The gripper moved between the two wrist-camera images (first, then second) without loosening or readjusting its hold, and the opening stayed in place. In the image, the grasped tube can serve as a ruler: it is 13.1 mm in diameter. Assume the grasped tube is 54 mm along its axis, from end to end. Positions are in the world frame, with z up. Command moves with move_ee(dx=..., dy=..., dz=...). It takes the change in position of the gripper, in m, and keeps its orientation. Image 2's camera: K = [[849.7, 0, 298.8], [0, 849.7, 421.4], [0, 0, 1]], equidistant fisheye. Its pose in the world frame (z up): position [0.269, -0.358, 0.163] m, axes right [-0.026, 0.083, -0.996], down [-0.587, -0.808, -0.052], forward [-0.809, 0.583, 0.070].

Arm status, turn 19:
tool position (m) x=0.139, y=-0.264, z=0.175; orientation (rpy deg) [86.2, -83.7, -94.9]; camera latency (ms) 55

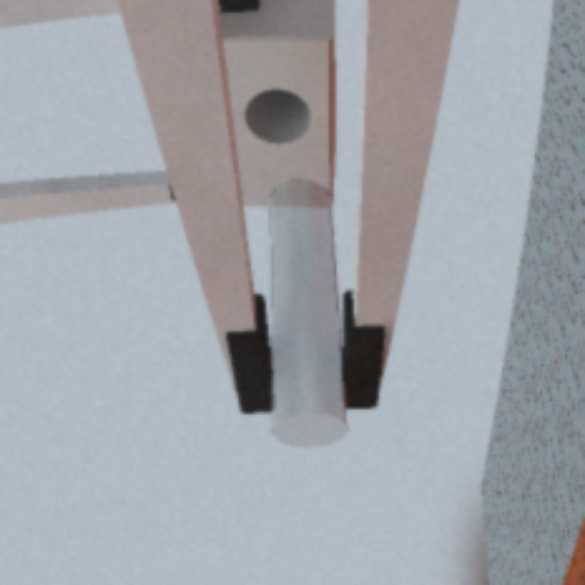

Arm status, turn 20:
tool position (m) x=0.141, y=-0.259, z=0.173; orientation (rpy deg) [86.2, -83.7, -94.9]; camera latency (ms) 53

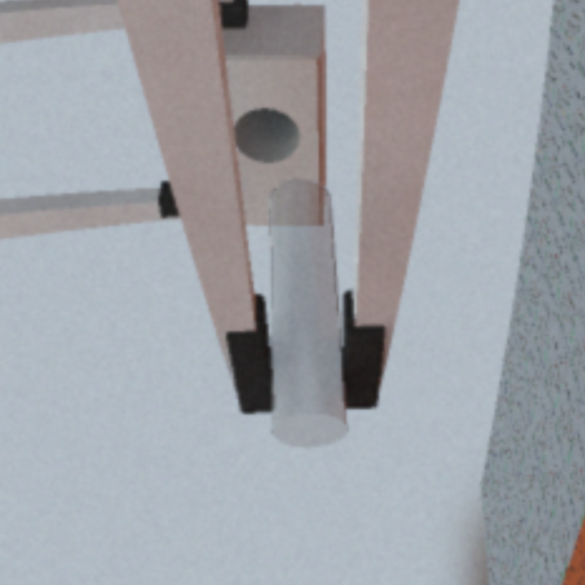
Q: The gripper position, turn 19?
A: x=0.139, y=-0.264, z=0.175

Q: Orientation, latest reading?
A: [86.2, -83.7, -94.9]

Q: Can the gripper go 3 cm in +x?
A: move_ee(dx=0.030, dy=0.000, dz=0.000)
